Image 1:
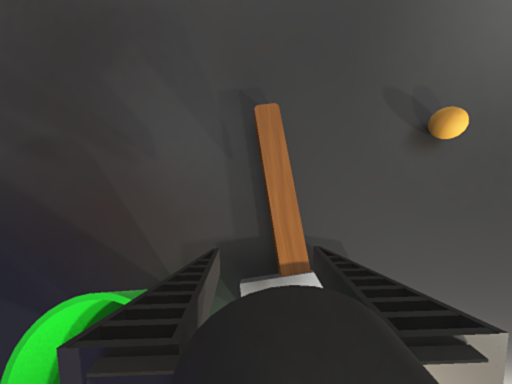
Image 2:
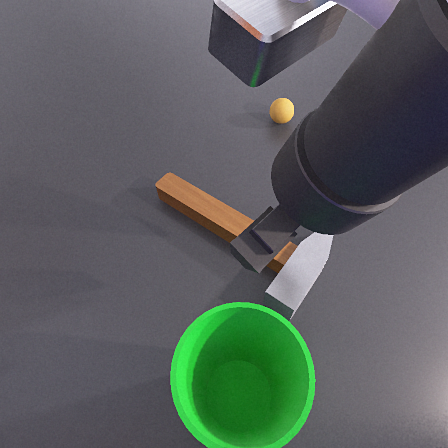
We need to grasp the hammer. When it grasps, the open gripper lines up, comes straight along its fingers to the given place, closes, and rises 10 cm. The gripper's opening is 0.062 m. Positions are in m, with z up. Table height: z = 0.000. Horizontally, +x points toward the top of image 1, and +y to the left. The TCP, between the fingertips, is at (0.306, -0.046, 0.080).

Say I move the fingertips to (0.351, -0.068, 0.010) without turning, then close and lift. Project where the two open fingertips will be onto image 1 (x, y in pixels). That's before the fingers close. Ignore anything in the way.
(253, 210) and (314, 209)

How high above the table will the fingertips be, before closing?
0.010 m

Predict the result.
It swings in the fingers, since they grip too far from its center of mass.

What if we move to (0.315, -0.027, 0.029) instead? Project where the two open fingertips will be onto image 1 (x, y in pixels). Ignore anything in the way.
(207, 247) and (277, 245)

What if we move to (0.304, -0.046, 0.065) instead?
(222, 262) and (307, 260)

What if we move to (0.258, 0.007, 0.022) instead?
(165, 315) and (238, 313)

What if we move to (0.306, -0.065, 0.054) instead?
(249, 259) and (328, 257)

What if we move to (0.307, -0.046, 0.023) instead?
(228, 255) and (296, 254)

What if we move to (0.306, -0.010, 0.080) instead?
(165, 260) and (259, 258)

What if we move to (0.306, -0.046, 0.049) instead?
(225, 258) and (302, 256)
